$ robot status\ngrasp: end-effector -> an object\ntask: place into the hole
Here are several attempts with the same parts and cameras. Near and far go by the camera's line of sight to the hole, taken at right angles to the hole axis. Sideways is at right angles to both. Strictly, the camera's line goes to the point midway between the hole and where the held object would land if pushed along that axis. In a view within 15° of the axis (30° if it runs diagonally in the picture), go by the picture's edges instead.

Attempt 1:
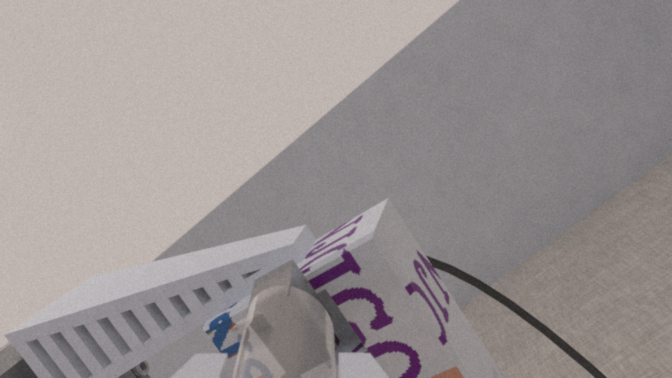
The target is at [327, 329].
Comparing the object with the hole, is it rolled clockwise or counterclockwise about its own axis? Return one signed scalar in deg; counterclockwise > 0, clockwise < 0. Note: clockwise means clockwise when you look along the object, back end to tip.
-3.6
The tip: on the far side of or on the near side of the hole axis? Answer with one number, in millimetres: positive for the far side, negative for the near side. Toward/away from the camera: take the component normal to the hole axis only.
-4.8
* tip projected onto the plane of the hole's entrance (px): [298, 289]
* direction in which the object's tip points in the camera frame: [-0.03, -0.32, 0.95]

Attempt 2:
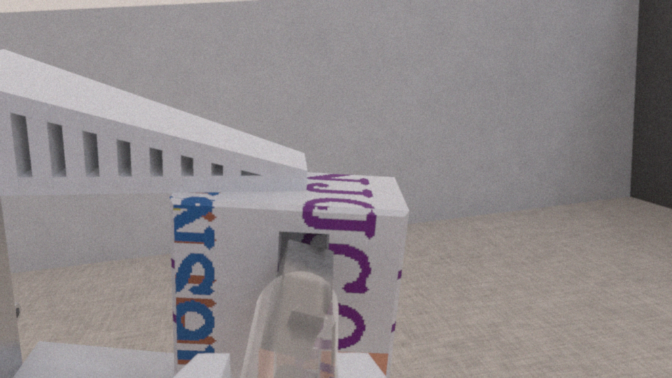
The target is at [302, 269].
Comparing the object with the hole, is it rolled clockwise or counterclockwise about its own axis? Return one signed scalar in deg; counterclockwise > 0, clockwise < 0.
-13.5
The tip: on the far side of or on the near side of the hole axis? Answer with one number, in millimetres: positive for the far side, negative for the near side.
+0.2
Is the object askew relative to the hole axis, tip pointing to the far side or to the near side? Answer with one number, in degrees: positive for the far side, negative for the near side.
-9.4
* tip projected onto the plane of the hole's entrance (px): [301, 269]
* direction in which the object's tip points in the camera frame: [0.01, -0.47, 0.89]

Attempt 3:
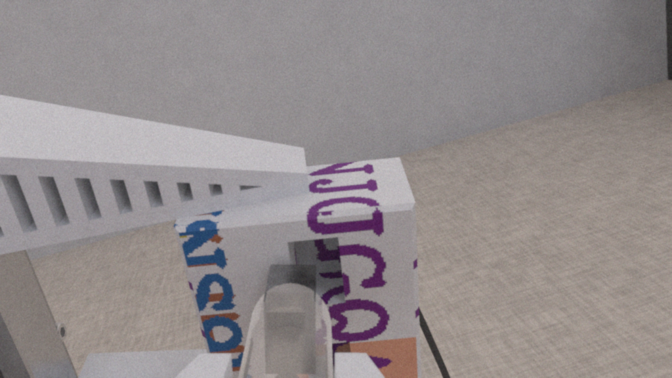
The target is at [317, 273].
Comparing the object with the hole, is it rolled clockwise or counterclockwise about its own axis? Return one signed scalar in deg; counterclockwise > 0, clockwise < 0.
-6.6
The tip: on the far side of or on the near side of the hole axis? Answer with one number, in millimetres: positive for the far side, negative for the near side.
+4.2
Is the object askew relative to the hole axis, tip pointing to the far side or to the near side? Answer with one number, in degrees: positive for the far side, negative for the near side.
+7.7
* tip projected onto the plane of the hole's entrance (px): [294, 291]
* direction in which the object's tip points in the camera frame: [-0.03, -0.32, 0.95]

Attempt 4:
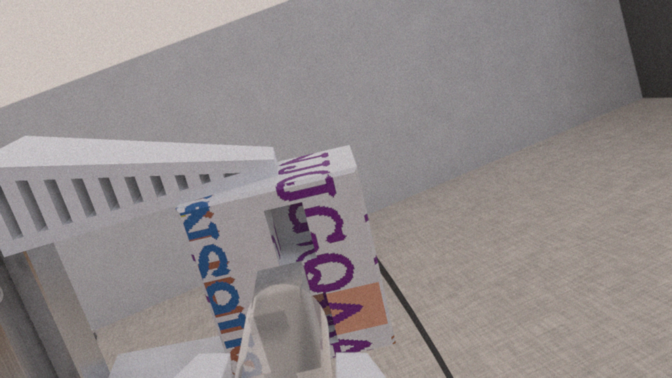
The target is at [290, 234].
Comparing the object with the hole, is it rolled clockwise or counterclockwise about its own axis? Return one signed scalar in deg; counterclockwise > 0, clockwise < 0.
0.0
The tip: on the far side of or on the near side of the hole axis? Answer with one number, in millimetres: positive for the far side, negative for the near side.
-0.1
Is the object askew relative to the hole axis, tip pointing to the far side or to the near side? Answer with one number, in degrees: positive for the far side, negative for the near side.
+0.3
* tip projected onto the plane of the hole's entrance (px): [291, 234]
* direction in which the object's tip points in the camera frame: [-0.05, -0.32, 0.95]

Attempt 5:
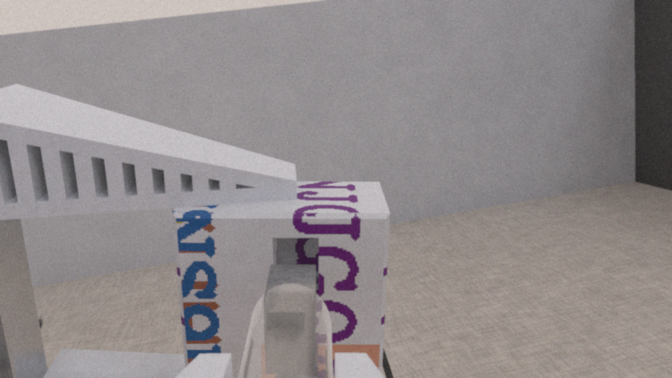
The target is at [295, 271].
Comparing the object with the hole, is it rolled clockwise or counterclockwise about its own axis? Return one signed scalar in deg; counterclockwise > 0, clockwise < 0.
0.0
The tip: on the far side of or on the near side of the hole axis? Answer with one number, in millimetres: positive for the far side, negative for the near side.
0.0
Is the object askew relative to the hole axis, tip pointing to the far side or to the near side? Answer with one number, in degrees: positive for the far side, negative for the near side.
0.0
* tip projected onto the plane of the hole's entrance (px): [295, 271]
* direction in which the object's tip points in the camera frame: [-0.03, -0.32, 0.95]

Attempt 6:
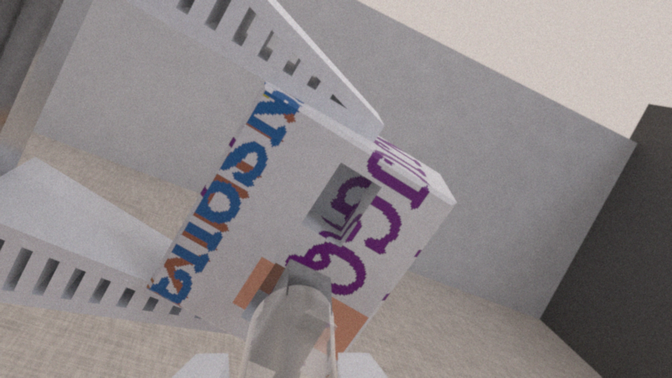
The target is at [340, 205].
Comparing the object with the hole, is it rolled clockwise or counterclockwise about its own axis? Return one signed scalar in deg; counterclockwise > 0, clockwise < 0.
+3.9
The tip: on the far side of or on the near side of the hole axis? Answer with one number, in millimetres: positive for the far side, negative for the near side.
+15.7
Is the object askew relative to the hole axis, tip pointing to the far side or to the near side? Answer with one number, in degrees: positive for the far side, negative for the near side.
-0.8
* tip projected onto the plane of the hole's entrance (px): [297, 275]
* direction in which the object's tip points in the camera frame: [-0.03, -0.32, 0.95]

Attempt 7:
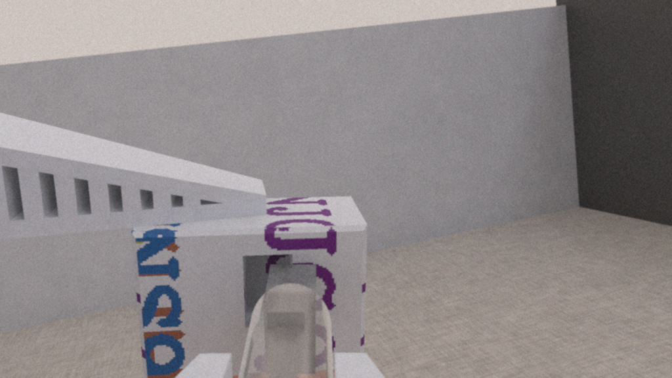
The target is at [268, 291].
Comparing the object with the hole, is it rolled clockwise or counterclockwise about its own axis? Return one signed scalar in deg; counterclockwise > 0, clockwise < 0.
0.0
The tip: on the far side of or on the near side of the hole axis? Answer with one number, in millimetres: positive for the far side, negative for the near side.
+0.3
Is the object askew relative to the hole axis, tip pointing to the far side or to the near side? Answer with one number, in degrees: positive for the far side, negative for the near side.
-3.8
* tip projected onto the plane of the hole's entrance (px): [293, 290]
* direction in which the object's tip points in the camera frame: [-0.03, -0.32, 0.95]

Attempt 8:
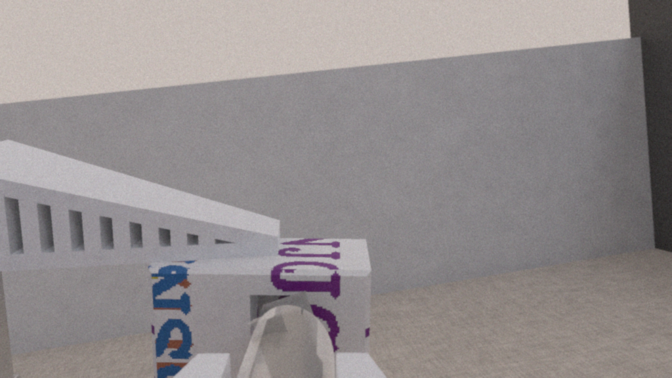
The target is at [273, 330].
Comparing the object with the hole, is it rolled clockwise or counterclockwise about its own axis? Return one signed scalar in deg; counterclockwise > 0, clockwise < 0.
+19.0
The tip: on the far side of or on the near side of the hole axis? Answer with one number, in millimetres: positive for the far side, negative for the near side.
-2.8
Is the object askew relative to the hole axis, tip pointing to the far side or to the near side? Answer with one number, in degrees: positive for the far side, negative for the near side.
+6.3
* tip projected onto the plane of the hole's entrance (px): [297, 321]
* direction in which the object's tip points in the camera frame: [-0.02, -0.09, 1.00]
